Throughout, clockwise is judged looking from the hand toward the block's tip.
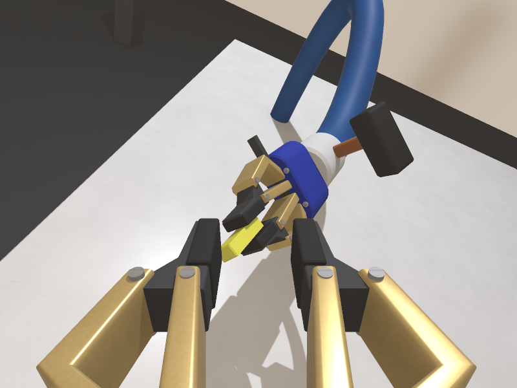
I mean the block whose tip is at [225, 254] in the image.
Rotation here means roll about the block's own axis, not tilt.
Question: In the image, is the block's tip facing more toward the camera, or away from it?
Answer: Toward

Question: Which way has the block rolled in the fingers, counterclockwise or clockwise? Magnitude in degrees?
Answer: Clockwise, 7°
